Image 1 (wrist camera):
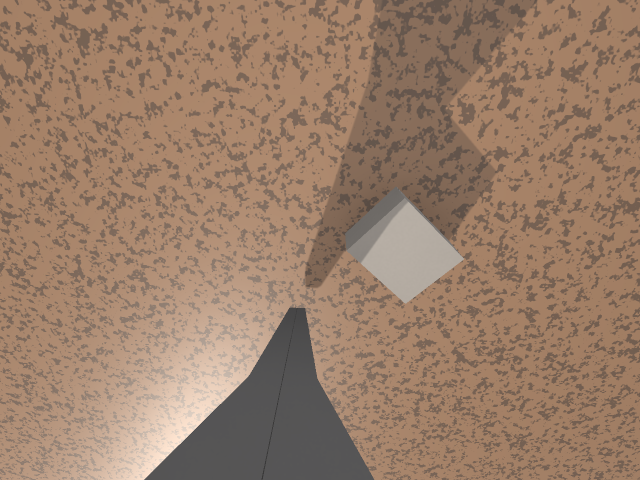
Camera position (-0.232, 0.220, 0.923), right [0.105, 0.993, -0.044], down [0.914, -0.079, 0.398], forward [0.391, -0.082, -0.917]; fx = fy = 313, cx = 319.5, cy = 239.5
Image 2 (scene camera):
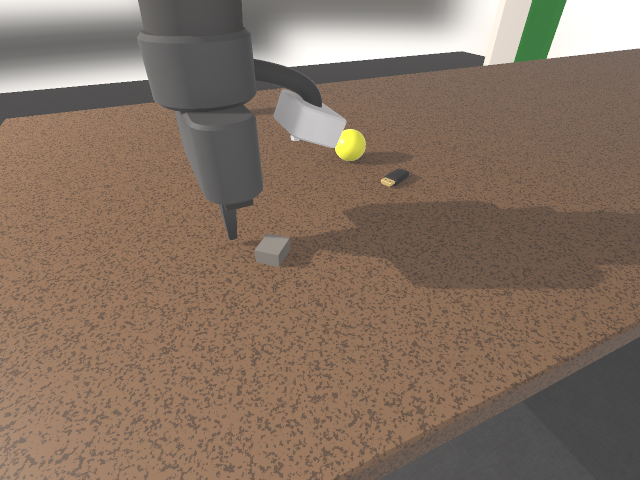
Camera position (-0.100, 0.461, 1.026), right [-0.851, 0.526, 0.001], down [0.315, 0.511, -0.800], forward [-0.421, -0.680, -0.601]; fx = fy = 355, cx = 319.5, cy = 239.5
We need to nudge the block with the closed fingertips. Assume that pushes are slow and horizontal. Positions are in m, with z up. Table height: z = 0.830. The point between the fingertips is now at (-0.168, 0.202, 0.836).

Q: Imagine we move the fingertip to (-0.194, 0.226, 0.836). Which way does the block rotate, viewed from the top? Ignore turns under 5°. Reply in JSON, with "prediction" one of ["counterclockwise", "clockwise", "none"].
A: {"prediction": "clockwise"}

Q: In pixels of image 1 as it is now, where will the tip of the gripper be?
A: (364, 238)

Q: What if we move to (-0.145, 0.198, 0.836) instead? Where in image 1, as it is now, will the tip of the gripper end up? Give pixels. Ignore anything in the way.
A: (293, 366)
